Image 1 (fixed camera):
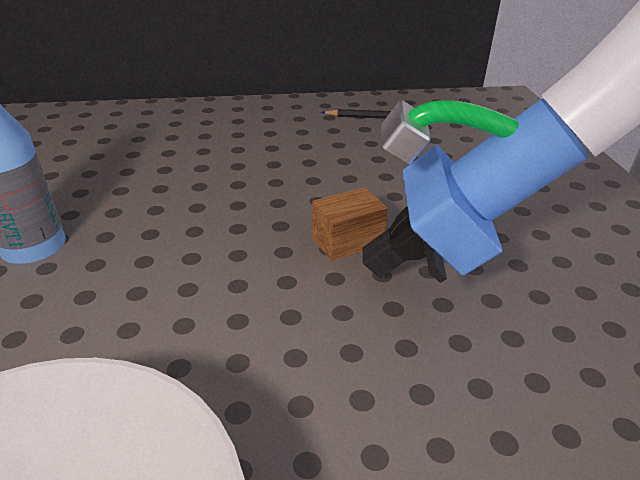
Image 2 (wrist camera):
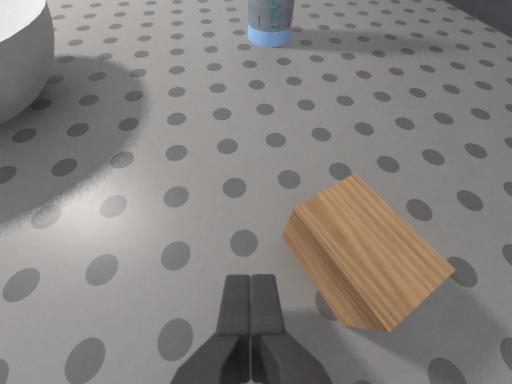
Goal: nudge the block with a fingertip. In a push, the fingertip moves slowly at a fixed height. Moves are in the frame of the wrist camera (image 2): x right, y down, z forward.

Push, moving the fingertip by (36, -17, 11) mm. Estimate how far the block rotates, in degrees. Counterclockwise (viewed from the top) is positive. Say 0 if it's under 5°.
-19
